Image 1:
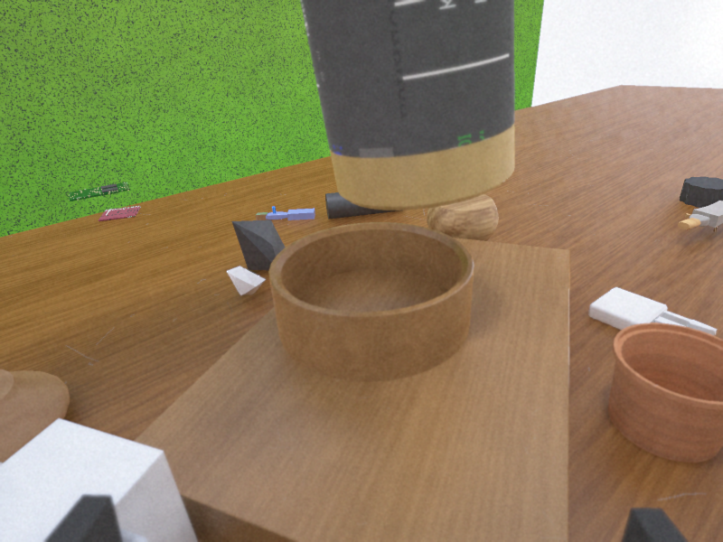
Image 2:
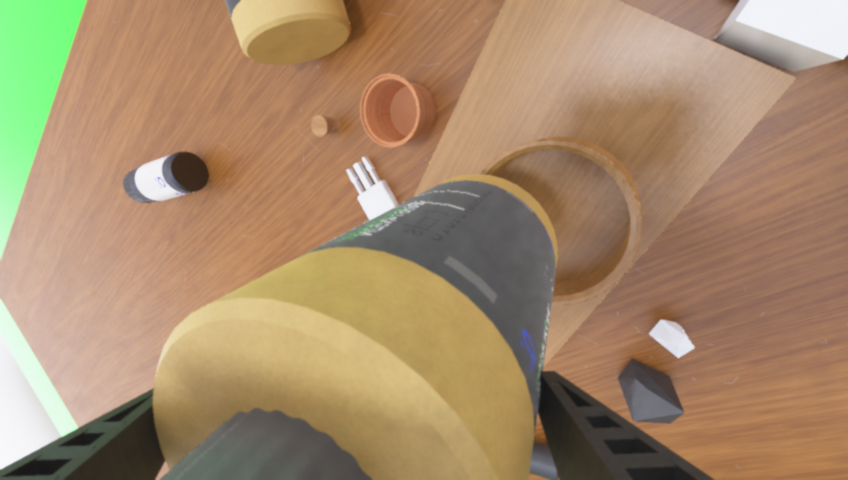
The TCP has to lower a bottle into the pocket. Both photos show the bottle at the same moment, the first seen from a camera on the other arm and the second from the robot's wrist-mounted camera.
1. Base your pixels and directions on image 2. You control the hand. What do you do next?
Tilt the bottle's tail end 6 degrees to the left, pivoting on its leading end. Move the bottle 21 mm to the right and 5 mm toward the top of the picture. Then guide it straight in.
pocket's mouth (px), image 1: (370,259)
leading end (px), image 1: (423,179)
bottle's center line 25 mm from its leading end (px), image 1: (416,108)
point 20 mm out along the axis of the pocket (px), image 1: (367,209)
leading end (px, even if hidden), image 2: (478,249)
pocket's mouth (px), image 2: (544,227)
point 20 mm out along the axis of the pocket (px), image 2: (535,239)
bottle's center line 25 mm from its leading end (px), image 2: (462,271)
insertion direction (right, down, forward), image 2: [0.45, -0.27, 0.85]
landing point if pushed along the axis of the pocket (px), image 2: (497,231)
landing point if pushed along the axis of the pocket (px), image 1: (422,249)
